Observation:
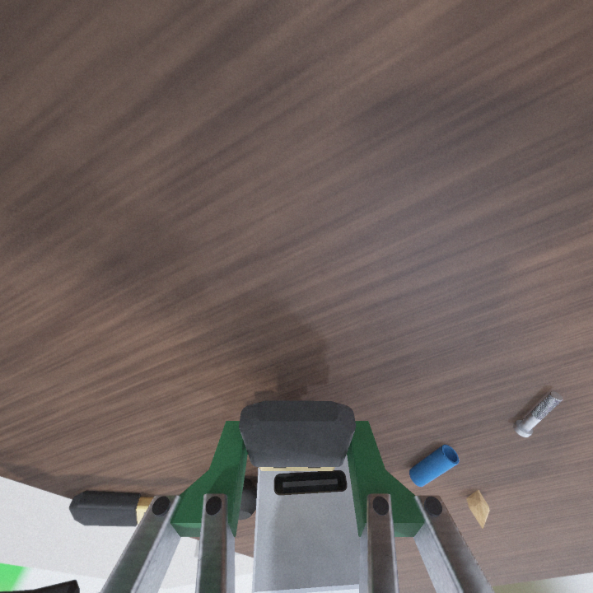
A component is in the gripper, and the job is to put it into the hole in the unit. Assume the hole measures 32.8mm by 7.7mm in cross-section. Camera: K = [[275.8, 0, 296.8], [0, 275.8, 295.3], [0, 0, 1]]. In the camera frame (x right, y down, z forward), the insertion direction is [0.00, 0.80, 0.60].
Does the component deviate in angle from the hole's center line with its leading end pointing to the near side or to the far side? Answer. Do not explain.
Far side
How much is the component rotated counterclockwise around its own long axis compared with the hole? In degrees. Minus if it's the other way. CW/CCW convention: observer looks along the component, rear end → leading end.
-3
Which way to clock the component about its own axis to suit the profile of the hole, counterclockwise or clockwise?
Counterclockwise
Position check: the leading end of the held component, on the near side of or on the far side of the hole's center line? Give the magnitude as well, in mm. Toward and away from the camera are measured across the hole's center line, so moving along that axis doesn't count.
0.6 mm to the far side
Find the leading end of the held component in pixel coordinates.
(297, 461)
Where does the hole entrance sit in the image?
(310, 482)
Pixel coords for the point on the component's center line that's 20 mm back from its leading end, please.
(297, 444)
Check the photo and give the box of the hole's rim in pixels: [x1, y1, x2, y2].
[275, 471, 345, 493]
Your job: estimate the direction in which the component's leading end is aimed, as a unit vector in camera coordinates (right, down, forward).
[0.00, 0.74, 0.67]
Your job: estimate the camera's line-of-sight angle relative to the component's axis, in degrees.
17
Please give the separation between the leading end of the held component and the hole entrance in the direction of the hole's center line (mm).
19.3
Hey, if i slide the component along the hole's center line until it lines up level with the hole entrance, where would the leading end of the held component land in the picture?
(297, 480)
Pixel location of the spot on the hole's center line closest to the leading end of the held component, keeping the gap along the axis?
(311, 464)
